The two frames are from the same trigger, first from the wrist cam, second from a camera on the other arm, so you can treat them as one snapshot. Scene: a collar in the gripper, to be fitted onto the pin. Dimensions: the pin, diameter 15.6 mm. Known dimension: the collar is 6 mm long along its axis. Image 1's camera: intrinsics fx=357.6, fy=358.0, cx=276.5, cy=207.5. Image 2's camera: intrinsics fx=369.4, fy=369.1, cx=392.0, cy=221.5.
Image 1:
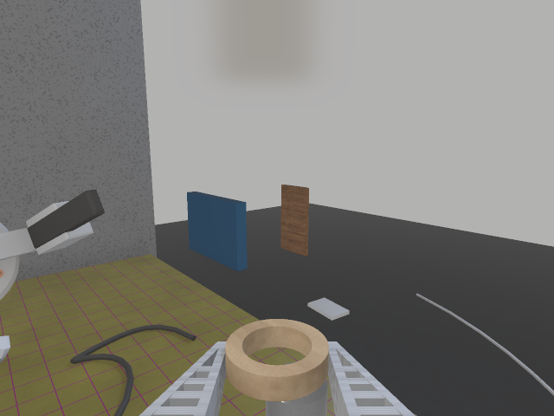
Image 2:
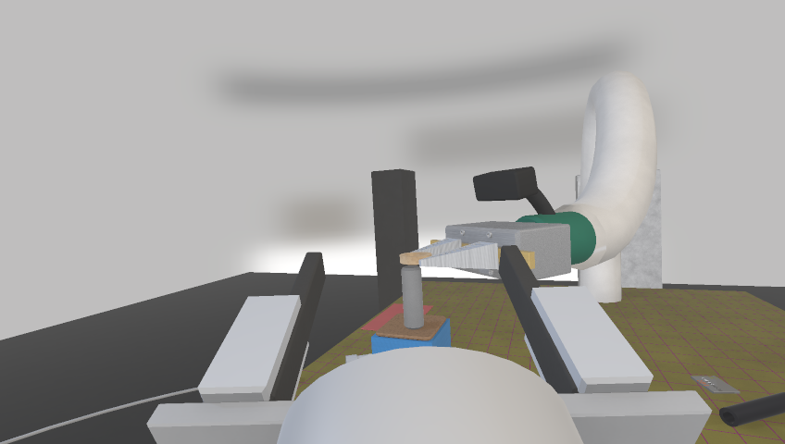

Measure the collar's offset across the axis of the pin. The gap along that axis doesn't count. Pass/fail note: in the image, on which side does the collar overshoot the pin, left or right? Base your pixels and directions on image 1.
Left

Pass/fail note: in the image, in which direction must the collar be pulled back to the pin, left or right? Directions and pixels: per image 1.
Right

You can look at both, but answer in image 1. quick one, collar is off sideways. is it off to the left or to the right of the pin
to the left

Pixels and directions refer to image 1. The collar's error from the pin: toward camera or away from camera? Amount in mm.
Toward camera, 2.0 mm.
